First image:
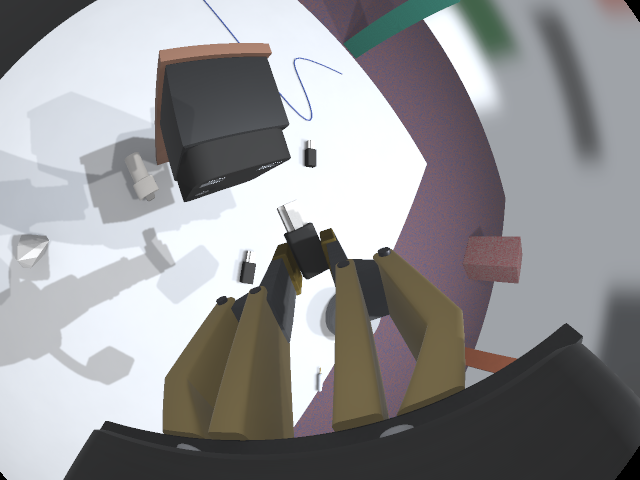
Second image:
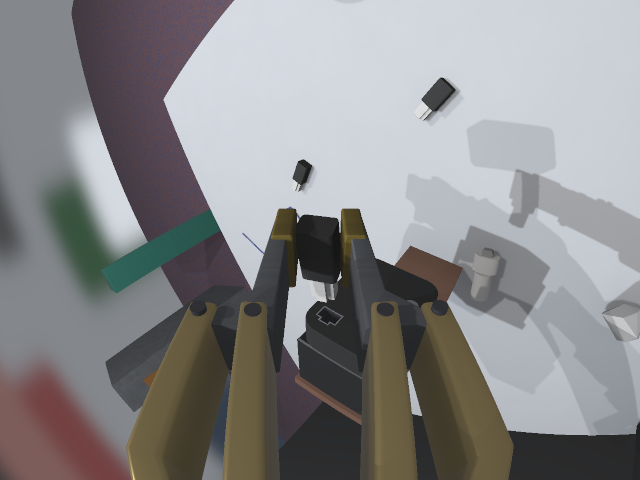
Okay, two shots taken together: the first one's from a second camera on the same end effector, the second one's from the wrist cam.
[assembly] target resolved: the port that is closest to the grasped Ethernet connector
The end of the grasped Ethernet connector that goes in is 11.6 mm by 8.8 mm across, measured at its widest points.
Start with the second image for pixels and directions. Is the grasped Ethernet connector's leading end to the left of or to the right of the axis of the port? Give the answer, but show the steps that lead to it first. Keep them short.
Tip at (325, 293), port at (329, 315)
Gap along the axis ≈ 24.2 mm
Pushed straight in, it lands at (323, 323)
Its miss has a component of 5.3 px to the left
Scale that way ≈ 1.8 px/mm
Offset = 5.3 / 1.8 = 2.9 mm
Final answer: left

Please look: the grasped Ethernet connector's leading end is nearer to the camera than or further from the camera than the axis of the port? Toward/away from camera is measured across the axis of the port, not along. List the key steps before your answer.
The second image: tip at (325, 293), port at (329, 315)
The first image: tip at (286, 204), port at (269, 165)
Let g be the gap along the axis, d the offset away from the second image's camera, and s the offset to the right in the second image
s ≈ -3.0 mm
In the second image it looks 10.9 mm out along the axis: 0.64 g + 0.77 d + 0.01 s = 10.9
In the first image it looks 23.3 mm out along the axis: 0.99 g + 0.11 d + 0.01 s = 23.3
Solving: g = 24.2 mm, d = -5.9 mm
Final answer: nearer

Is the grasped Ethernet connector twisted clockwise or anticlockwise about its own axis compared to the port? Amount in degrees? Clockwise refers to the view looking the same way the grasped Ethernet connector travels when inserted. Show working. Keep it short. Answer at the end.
Across its tip, its midline runs from (314, 291) to (336, 295)
Matched to the port, that would run from (315, 288) to (334, 298)
So it's rolled about 19° anticlockwise
Final answer: anticlockwise, 19 degrees

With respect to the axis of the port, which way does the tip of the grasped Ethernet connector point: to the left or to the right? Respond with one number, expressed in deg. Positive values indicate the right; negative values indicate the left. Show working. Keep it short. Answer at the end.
Tip at (325, 293)
30 mm back along its center line: (319, 248)
If it were straight, that would be at (327, 244)
The difference has a component of 7.5 px to the left
At about 2.34 px/mm, that's 7.5 / 2.34 = 3.2 mm
Its rear end leans asin(3.2 / 30) = 6° that way, so its tip points to the right
Final answer: 6

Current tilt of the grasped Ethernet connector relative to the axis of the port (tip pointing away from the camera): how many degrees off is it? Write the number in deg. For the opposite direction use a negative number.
5
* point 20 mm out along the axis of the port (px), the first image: (279, 198)
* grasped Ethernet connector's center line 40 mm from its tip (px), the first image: (315, 267)
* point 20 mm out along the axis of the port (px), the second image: (331, 291)
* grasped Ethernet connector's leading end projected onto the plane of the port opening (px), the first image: (273, 163)

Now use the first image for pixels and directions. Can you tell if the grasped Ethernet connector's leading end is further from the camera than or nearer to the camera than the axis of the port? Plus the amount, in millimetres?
nearer, 6.2 mm

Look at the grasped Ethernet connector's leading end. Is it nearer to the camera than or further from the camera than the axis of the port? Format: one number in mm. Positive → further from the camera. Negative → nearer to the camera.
-6.2
